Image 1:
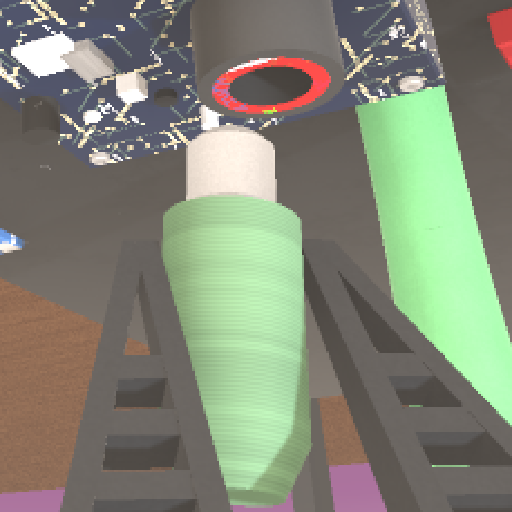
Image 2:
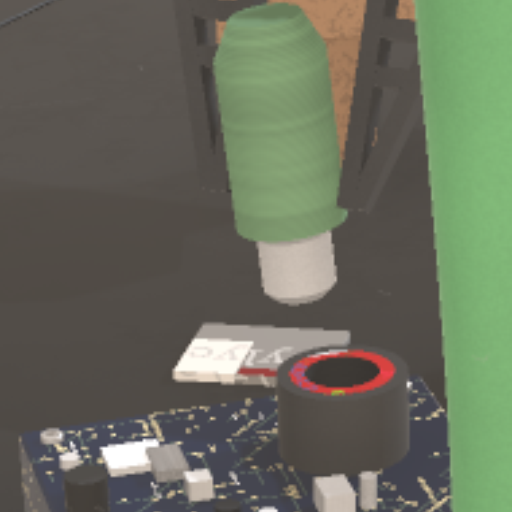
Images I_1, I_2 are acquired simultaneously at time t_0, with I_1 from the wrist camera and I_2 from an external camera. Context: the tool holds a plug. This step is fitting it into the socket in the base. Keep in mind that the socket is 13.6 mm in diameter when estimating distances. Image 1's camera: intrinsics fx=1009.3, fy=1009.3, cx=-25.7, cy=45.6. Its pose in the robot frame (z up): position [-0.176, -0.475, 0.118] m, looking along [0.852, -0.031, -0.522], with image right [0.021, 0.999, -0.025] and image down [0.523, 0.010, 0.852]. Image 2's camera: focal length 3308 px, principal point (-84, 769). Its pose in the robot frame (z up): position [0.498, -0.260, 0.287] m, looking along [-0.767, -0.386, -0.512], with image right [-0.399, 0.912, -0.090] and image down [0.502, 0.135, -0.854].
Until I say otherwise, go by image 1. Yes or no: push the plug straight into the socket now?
No. Tilt the plug's rear end 5° right, pivoting on its leading end. Shift the plug 7.3 mm right and 7.0 mm away from the camera. Then push it straight in.
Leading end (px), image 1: (230, 139)
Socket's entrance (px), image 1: (270, 86)
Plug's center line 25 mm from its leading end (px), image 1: (231, 295)
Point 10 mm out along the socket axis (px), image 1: (278, 140)
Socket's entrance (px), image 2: (342, 372)
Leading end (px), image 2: (301, 294)
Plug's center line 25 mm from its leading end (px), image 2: (284, 162)
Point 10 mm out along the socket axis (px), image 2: (340, 320)
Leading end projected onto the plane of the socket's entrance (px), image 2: (303, 356)
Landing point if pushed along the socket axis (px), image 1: (222, 71)
